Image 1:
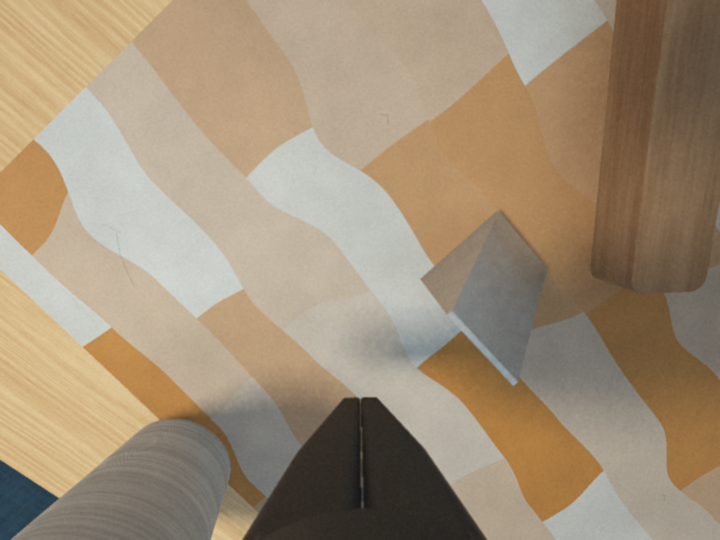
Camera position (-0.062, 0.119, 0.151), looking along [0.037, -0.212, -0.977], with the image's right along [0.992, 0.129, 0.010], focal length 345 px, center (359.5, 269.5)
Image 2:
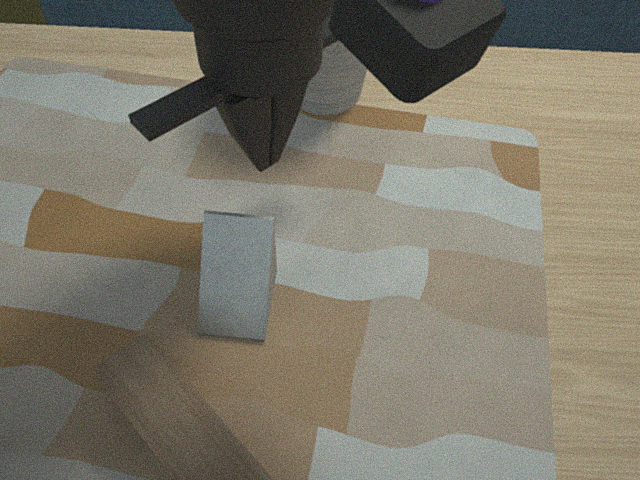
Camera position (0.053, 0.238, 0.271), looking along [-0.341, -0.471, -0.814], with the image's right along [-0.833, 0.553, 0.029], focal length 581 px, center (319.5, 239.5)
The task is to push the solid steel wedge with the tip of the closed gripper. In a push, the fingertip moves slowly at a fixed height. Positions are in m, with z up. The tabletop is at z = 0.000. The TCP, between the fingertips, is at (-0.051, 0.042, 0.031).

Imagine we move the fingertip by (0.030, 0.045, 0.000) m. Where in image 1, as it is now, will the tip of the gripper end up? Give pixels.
(459, 300)

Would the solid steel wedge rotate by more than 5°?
Yes
